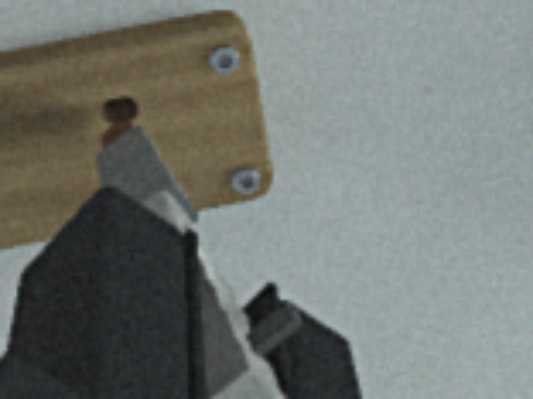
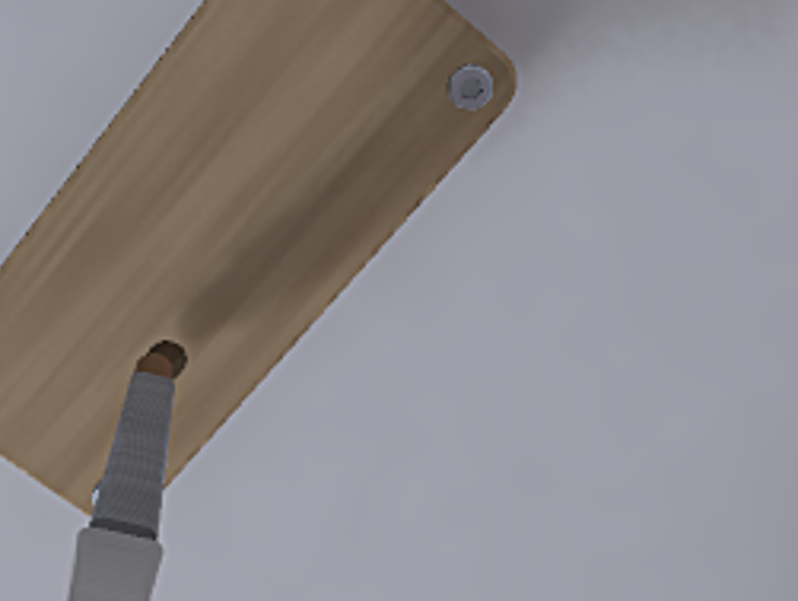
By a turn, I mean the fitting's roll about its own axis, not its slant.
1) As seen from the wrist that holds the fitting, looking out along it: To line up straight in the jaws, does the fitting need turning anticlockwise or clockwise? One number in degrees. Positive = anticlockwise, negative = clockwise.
17.0
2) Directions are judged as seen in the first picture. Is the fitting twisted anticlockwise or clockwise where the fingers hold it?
Clockwise
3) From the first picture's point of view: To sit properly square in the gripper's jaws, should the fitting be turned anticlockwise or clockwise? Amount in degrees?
Anticlockwise, 17.0 degrees
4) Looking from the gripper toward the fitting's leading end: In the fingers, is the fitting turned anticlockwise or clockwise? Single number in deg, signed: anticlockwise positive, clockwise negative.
-17.0
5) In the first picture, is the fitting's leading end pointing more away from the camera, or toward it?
Away
